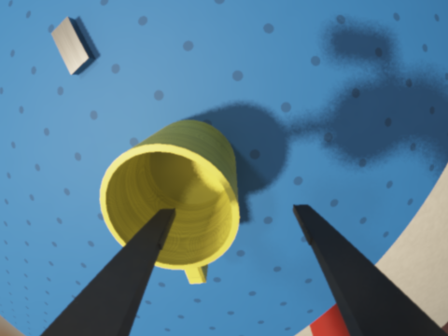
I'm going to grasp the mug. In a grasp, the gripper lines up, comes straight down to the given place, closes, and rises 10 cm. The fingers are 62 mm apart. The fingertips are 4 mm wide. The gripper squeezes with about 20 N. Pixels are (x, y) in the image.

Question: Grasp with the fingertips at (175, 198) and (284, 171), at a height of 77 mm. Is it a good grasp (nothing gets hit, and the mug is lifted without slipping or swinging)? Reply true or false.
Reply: true
